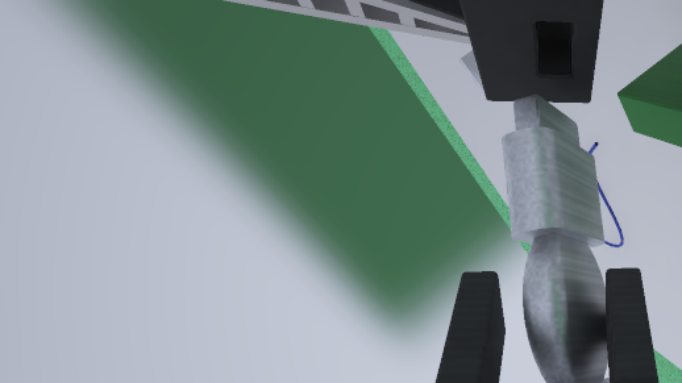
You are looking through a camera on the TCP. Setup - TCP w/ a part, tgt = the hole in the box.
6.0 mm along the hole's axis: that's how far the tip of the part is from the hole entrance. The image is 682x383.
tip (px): [546, 112]
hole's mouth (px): [555, 52]
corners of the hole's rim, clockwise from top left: [535, 22], [573, 24], [571, 77], [539, 77]
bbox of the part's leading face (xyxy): [513, 93, 576, 128]
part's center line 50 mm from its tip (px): [574, 353]
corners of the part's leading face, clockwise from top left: [513, 100], [536, 93], [576, 123], [555, 128]
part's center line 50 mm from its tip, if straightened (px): [552, 355]
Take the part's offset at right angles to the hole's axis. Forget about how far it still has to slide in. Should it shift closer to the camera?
Yes
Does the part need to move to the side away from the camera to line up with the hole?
No
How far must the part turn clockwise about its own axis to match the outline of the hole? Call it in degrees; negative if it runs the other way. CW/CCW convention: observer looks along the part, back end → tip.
28
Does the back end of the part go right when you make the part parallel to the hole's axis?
no
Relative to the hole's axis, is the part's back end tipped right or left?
right
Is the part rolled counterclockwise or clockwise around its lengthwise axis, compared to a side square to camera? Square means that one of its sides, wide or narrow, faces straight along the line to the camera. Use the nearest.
counterclockwise
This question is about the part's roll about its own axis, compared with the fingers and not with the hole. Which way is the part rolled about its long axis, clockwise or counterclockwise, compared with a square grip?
counterclockwise
